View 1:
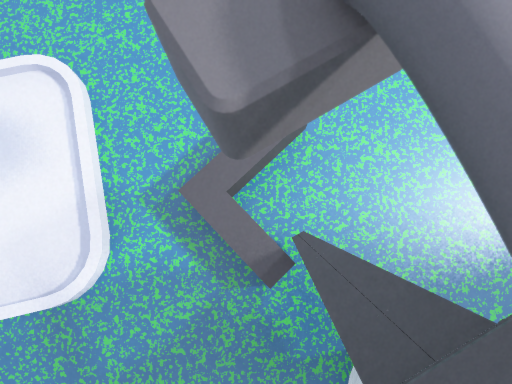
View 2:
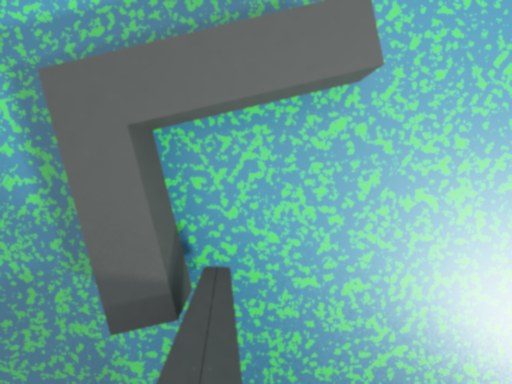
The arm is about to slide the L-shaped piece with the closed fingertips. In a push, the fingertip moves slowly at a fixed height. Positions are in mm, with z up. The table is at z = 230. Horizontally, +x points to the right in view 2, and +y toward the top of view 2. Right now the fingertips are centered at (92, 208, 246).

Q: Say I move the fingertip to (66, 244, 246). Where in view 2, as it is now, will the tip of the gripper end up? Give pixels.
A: (128, 156)

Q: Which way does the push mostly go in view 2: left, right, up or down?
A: up

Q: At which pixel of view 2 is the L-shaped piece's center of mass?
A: (183, 134)

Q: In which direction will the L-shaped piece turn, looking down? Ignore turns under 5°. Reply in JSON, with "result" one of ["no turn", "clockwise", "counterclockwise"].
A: {"result": "clockwise"}

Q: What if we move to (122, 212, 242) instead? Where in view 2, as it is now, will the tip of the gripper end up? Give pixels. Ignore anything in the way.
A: (311, 257)

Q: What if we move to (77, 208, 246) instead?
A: (170, 275)

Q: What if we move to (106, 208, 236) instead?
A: (262, 266)
